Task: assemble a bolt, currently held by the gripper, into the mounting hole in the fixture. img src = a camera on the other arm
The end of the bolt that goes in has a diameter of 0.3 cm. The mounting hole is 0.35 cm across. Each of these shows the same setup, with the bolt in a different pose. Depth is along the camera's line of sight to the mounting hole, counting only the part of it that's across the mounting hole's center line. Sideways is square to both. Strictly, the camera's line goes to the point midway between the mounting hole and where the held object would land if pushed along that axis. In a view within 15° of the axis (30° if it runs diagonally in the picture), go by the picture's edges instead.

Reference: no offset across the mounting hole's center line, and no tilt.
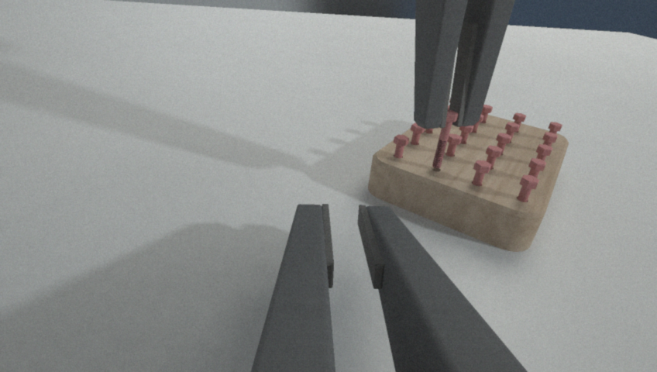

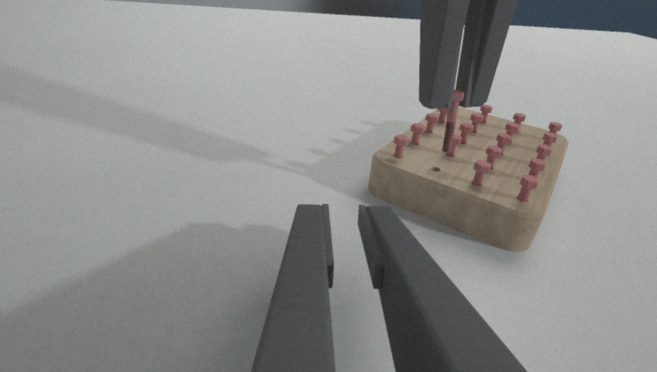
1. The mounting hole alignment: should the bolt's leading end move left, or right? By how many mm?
2.0 mm left

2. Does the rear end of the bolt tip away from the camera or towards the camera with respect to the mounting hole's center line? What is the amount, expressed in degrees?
2 deg away

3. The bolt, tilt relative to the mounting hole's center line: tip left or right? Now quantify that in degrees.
5 deg right

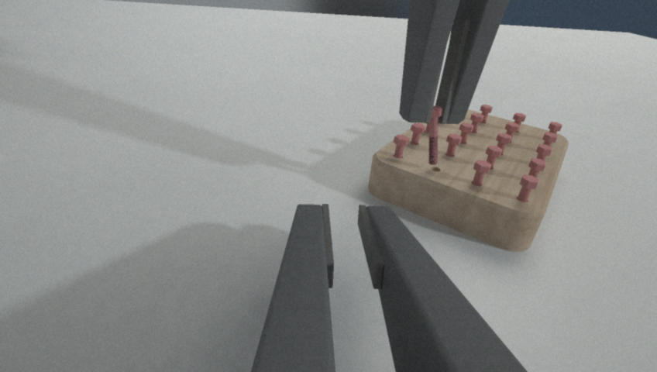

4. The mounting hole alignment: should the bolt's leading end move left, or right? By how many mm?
1.3 mm right

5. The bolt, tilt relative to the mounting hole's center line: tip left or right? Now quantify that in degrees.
11 deg right

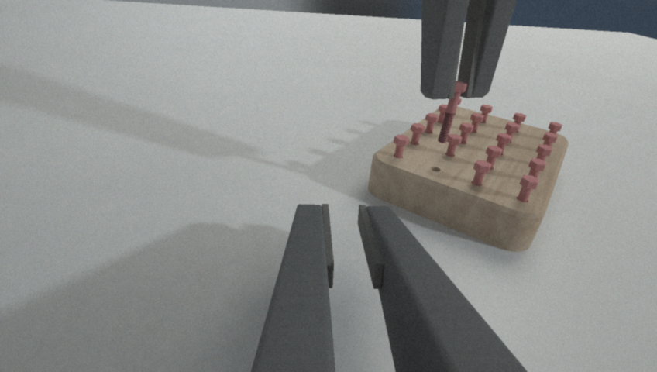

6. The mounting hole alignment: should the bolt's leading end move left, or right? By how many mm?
0.2 mm right

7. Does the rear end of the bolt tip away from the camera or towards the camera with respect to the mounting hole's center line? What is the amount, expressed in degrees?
1 deg away

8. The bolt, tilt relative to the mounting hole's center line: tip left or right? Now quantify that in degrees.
1 deg left

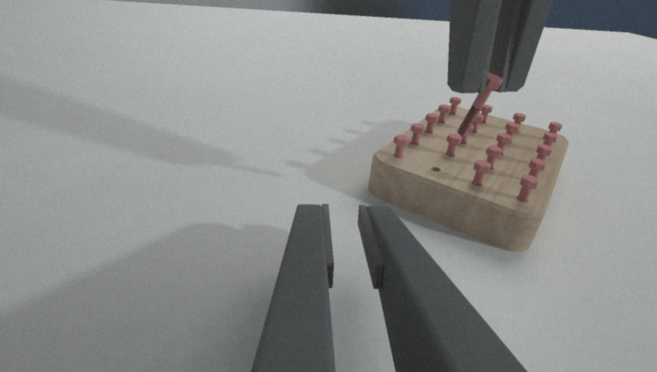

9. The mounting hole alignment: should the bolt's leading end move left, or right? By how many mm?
5.0 mm left

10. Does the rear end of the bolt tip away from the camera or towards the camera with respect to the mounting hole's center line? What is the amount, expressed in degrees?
13 deg towards

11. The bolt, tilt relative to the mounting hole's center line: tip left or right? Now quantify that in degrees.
12 deg left

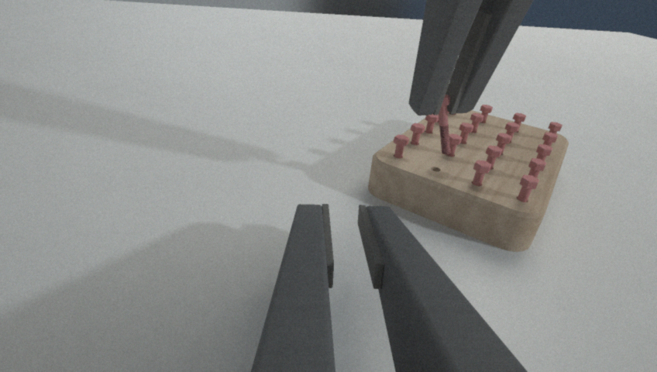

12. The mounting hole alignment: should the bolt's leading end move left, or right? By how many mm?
2.0 mm left

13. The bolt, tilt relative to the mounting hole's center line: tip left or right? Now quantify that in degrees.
17 deg right

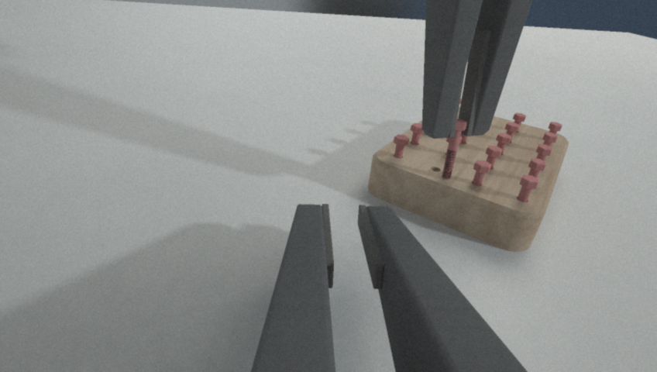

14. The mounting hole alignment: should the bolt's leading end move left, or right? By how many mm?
4.0 mm left

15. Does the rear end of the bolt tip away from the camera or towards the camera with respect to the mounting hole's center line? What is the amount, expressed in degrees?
3 deg away

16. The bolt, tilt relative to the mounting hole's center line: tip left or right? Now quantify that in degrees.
2 deg right

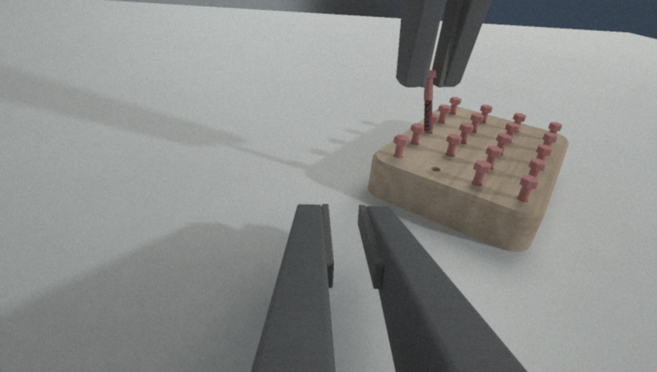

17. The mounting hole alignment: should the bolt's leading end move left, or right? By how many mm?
5.5 mm right

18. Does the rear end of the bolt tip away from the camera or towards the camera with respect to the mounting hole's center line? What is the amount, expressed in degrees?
11 deg away

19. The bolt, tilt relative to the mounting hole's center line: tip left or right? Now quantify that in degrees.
12 deg right
